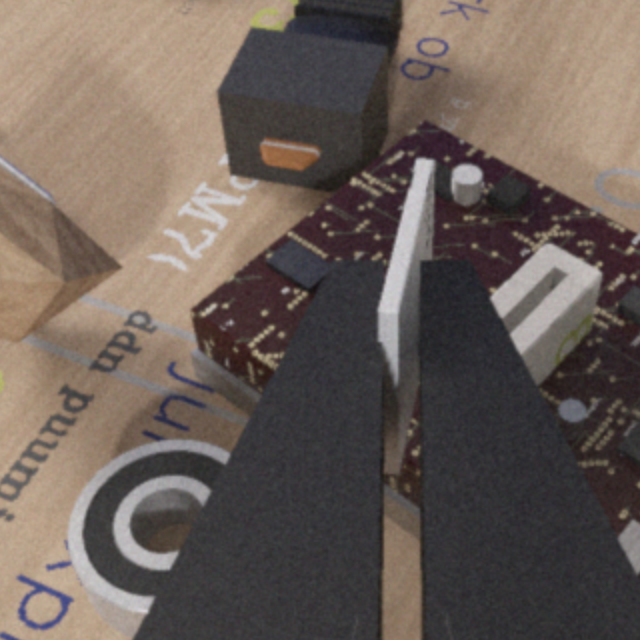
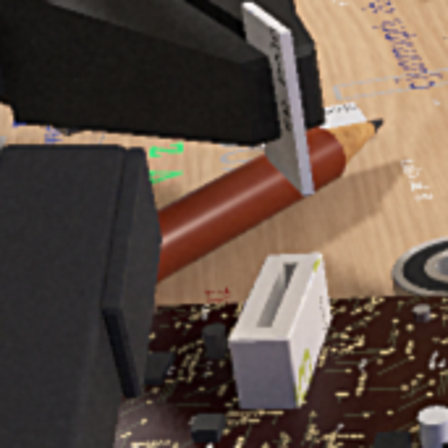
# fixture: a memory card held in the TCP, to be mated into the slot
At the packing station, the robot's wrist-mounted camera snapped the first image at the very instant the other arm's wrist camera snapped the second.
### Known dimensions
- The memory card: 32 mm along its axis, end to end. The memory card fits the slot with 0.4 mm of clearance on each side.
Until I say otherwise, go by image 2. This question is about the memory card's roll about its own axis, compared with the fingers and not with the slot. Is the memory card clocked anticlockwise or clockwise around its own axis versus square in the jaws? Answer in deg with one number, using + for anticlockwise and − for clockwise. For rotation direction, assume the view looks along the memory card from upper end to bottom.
-10
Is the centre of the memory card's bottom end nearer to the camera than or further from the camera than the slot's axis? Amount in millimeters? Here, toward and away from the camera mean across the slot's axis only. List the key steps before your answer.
Image 2: bottom at (288, 175), slot at (277, 293)
Image 1: bottom at (407, 398), slot at (516, 315)
Let g be the gap along the axis, d the offset away from image 2's camera, and s the offset to the right in image 2
s ≈ 5.5 mm
In image 2 it looks 22.3 mm out along the axis: 0.9 g + 0.45 d - 0.01 s = 22.3
In image 1 it looks -12.7 mm out along the axis: 0.65 g - 0.73 d + 0.21 s = -12.7
Solving: g = 10.6 mm, d = 28.4 mm
Answer: further, 28.4 mm
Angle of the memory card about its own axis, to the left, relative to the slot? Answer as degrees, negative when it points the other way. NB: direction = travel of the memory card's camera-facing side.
-29
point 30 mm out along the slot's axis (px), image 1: (534, 171)
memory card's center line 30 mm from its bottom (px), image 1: (408, 242)
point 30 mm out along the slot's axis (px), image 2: (252, 138)
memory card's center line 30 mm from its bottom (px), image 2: (266, 27)
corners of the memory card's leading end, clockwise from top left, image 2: (265, 157), (275, 154), (314, 194), (303, 197)
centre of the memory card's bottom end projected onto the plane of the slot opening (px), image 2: (296, 225)
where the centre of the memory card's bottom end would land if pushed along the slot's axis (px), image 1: (406, 443)
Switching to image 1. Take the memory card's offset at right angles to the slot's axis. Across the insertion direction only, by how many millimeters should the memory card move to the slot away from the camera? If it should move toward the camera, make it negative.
+25.0 mm
